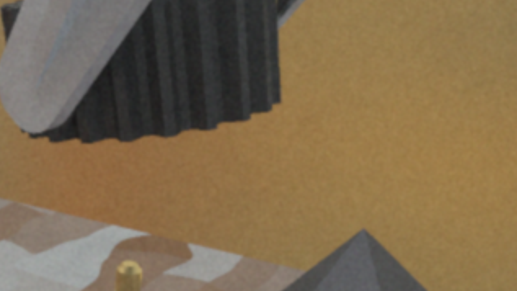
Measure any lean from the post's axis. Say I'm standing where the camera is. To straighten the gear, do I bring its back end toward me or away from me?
Toward

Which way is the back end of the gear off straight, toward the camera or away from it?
Away from the camera, by 2°.

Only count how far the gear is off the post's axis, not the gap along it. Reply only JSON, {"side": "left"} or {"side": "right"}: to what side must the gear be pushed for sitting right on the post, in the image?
{"side": "left"}

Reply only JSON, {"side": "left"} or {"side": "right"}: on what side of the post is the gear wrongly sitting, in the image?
{"side": "right"}

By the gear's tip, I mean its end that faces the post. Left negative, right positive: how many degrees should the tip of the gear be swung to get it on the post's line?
-12°

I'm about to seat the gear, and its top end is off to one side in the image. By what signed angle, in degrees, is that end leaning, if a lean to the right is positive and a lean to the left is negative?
-12°
